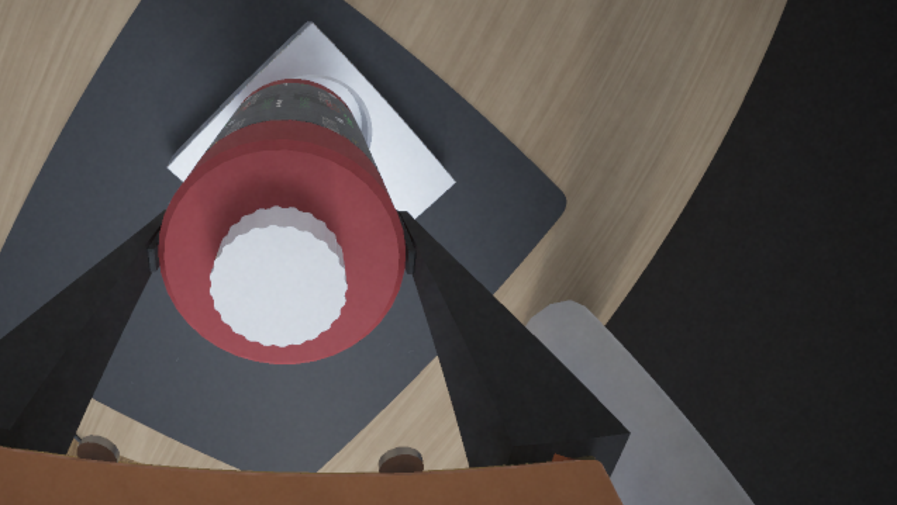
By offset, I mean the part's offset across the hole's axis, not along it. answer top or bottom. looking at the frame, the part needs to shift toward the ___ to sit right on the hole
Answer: bottom

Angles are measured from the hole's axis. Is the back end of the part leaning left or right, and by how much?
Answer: Left, 6°

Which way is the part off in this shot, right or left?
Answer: It's off to the left.
